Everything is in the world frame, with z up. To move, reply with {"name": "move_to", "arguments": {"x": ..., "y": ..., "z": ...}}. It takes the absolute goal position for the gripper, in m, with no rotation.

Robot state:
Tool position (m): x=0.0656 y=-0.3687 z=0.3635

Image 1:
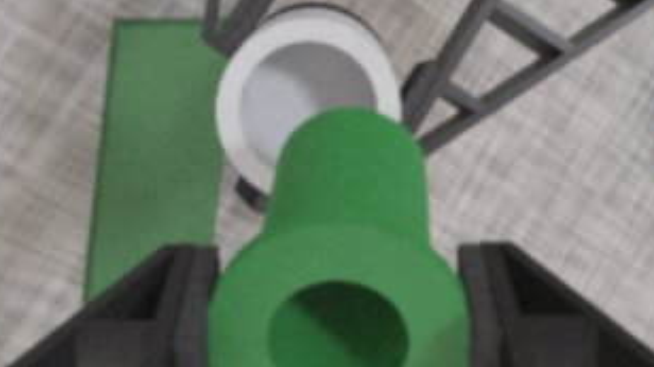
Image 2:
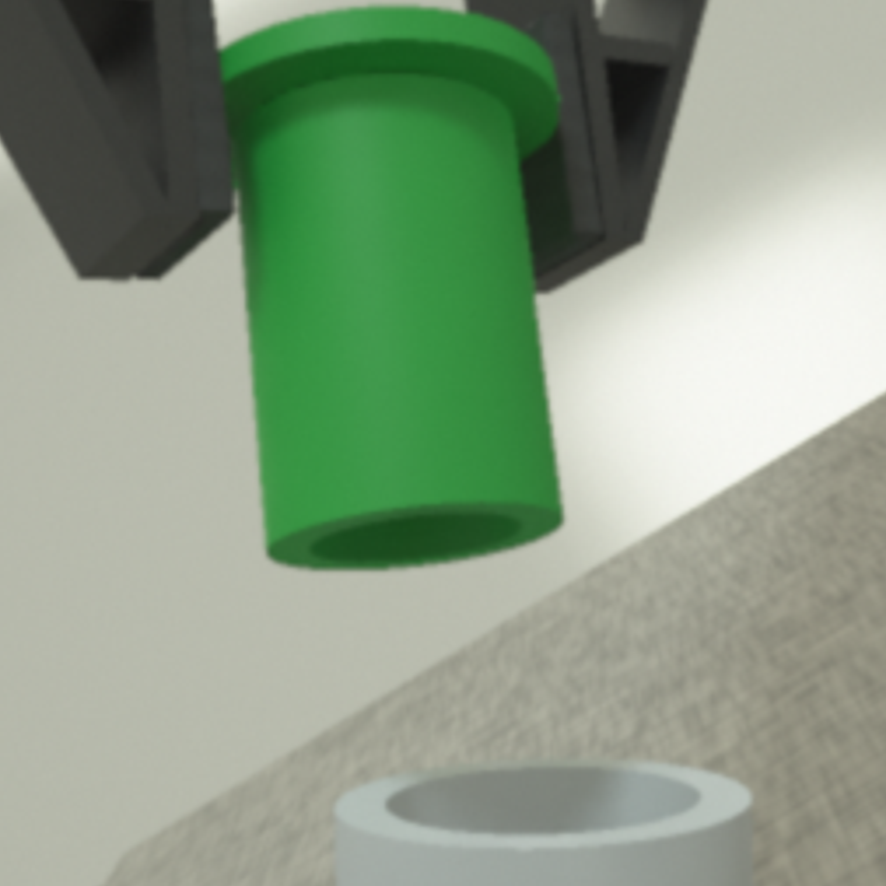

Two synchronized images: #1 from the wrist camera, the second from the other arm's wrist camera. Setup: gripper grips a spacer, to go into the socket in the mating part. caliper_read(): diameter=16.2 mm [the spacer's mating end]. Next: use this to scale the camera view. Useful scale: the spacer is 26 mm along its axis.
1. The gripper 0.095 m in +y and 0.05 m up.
{"name": "move_to", "arguments": {"x": 0.0656, "y": -0.2737, "z": 0.4135}}
